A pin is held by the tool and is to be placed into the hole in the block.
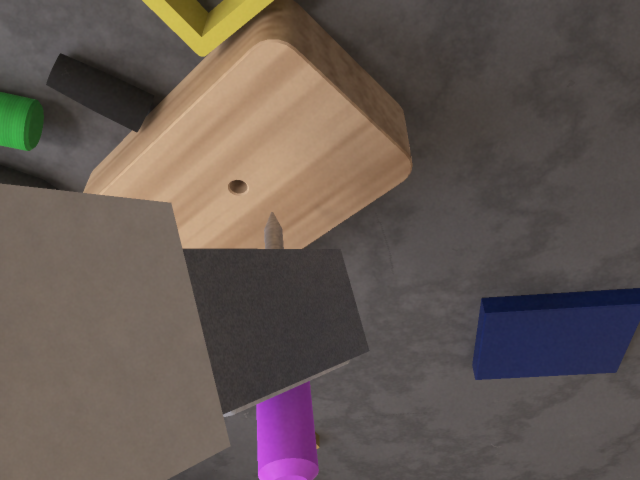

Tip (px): (272, 212)
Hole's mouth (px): (238, 187)
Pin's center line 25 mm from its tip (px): (276, 282)
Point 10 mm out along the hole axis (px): (234, 212)
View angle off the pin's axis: 40°
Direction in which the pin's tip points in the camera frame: [-0.10, -0.67, 0.73]
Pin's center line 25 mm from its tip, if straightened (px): (265, 286)
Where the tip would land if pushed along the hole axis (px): (274, 180)
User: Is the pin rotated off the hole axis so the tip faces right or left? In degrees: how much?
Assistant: 5° left
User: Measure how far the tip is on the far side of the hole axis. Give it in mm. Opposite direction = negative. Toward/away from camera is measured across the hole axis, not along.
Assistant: -4.3
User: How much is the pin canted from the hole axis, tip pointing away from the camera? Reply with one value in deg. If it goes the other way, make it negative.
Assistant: 4
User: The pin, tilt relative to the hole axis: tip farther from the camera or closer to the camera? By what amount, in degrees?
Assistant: 4° farther
